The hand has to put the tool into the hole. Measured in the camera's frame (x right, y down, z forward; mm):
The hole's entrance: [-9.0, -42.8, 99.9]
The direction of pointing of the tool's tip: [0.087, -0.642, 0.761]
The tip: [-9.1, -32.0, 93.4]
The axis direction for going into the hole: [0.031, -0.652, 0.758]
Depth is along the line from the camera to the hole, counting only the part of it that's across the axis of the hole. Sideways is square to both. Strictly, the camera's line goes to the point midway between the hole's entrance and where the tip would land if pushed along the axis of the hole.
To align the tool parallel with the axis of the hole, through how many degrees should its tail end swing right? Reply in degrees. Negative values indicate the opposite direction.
3
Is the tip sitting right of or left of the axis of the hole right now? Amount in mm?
right, 1.6 mm
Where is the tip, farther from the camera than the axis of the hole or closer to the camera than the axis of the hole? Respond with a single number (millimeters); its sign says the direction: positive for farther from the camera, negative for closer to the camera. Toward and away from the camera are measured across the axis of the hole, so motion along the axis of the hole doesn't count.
3.6
